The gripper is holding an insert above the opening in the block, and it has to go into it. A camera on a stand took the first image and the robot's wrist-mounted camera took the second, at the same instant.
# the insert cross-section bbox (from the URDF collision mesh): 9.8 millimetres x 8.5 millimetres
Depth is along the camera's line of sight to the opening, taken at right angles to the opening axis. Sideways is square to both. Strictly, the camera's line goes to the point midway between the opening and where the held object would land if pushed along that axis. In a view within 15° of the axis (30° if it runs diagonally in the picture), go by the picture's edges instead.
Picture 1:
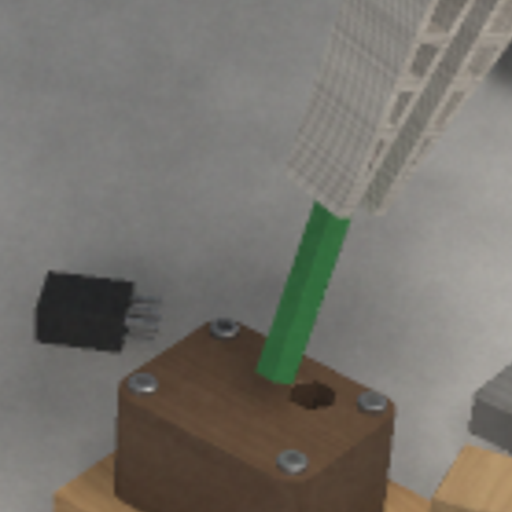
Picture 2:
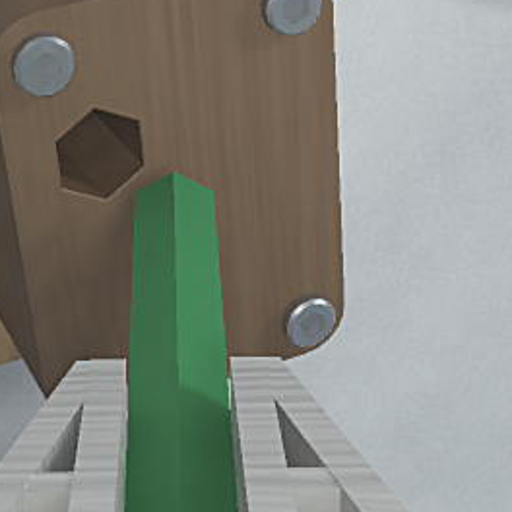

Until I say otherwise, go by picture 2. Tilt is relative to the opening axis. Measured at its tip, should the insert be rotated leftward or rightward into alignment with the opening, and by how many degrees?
Leftward, 17°
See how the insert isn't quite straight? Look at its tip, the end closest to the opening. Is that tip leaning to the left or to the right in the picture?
Right
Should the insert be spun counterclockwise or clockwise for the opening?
Counterclockwise
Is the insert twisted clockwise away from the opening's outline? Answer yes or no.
Yes
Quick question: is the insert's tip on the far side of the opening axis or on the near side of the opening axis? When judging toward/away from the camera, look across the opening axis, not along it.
Far side
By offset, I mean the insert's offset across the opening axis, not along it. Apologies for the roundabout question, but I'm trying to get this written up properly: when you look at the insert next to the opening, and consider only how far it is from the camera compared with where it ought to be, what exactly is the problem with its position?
It's too far from the camera
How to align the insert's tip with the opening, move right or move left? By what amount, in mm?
Left, 1.9 mm
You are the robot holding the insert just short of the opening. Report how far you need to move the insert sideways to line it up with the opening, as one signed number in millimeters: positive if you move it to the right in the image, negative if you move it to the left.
-1.9 mm
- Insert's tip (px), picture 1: (275,374)
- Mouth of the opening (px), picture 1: (312,394)
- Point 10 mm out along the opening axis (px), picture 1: (315,358)
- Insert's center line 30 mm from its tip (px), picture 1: (318,250)
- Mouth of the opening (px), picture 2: (101,155)
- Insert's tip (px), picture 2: (174,211)
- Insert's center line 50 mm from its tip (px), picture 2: (180,497)
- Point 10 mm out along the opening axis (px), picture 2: (133,192)
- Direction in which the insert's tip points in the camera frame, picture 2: [0.02, -0.47, 0.88]
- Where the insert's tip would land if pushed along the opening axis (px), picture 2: (156,191)
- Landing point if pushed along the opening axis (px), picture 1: (273,395)
